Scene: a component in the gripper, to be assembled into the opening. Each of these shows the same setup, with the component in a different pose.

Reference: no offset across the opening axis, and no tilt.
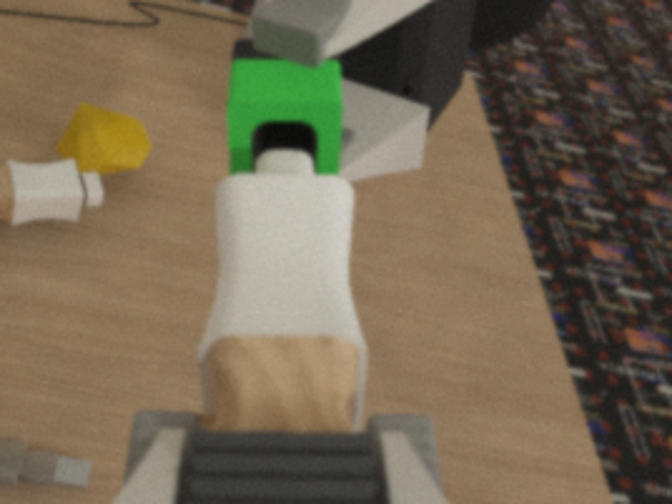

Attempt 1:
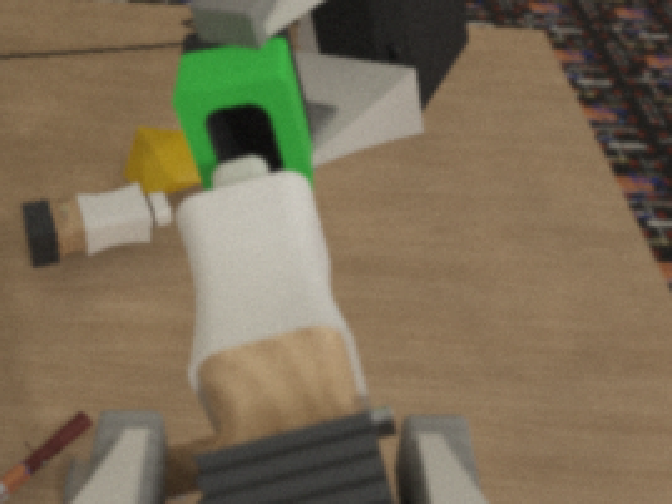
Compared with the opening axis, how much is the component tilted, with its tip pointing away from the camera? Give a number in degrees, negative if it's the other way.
2
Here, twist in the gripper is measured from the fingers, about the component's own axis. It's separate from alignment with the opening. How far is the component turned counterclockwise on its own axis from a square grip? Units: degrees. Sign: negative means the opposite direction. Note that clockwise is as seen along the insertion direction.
13
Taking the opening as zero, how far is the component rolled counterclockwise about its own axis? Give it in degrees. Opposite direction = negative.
0
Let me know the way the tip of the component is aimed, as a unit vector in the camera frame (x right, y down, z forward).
[-0.14, -0.59, 0.79]
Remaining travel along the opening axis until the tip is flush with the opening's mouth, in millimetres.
7.8 mm

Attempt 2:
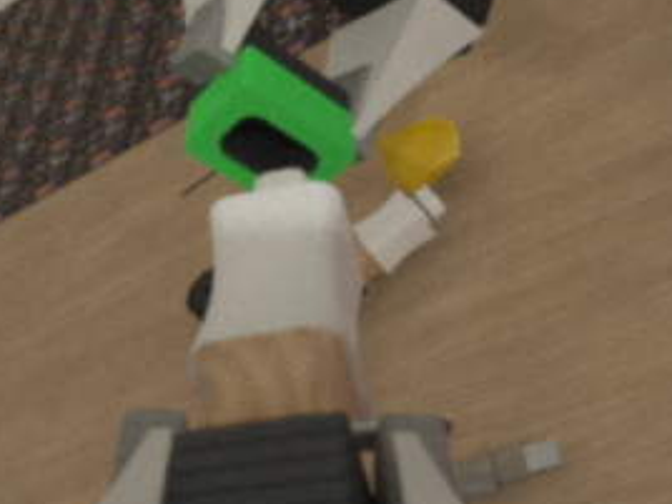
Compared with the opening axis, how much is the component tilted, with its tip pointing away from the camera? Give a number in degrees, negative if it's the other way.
5
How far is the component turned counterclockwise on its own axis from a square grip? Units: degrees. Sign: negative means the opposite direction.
14
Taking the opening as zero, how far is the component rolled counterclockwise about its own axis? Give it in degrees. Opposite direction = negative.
-36
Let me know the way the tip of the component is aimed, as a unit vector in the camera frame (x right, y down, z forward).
[0.04, -0.55, 0.84]
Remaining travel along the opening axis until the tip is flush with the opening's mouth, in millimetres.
14.3 mm

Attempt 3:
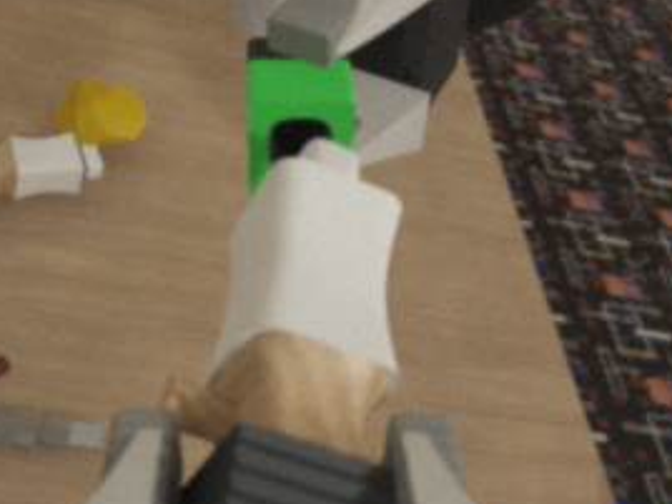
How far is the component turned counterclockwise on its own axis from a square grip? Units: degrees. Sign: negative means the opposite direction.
-23
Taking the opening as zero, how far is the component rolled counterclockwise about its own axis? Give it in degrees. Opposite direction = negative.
-23
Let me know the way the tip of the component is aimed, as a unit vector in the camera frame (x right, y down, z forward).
[0.13, -0.67, 0.74]
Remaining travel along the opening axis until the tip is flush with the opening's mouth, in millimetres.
16.5 mm
